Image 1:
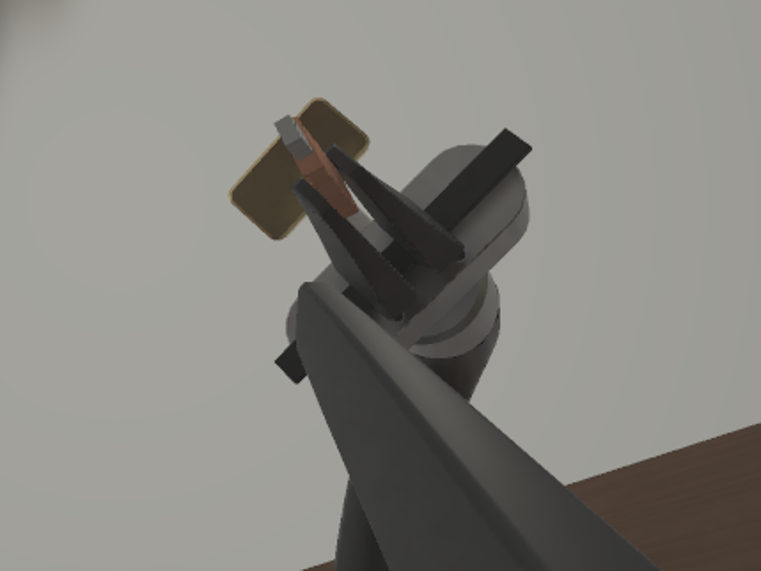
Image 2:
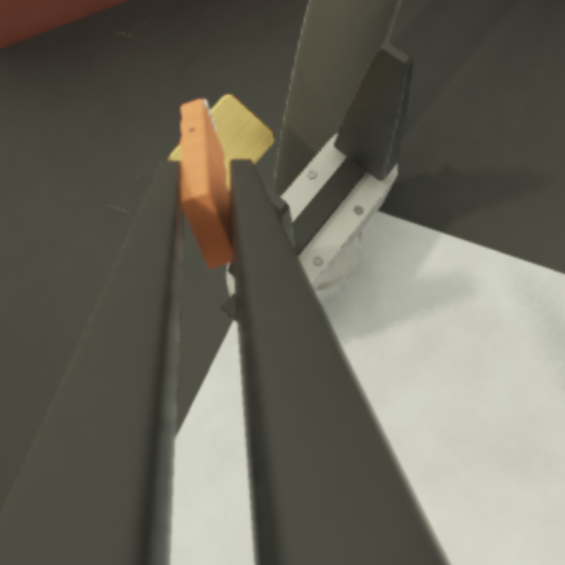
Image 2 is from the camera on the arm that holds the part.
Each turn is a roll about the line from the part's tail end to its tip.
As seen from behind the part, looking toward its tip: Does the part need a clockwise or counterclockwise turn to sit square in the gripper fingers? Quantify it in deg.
19° clockwise

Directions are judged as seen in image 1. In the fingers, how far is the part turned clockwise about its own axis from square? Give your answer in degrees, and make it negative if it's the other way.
19

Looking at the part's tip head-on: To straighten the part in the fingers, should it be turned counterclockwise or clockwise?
Counterclockwise

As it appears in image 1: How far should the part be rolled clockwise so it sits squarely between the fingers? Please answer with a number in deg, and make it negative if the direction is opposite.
-19
